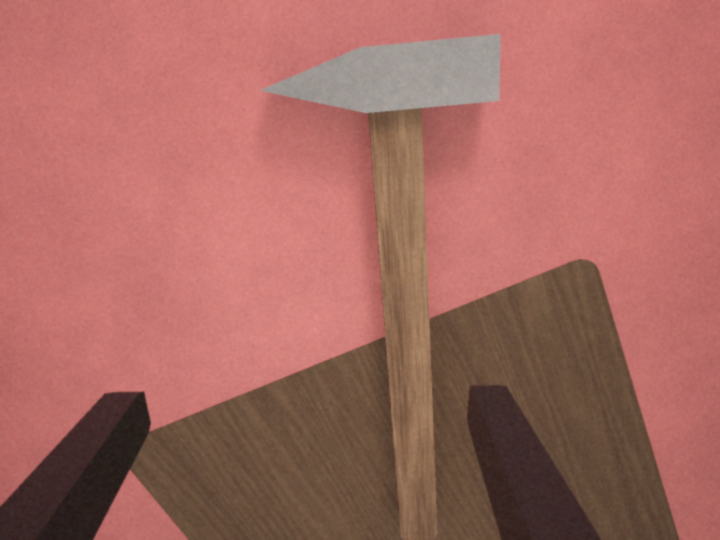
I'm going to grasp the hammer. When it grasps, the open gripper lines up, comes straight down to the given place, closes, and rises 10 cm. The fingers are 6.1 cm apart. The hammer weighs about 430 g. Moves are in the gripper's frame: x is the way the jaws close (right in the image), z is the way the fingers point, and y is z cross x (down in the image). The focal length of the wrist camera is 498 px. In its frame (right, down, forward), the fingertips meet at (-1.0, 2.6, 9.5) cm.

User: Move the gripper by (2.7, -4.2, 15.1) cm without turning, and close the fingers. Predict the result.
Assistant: A finger hits the hammer on the way in.
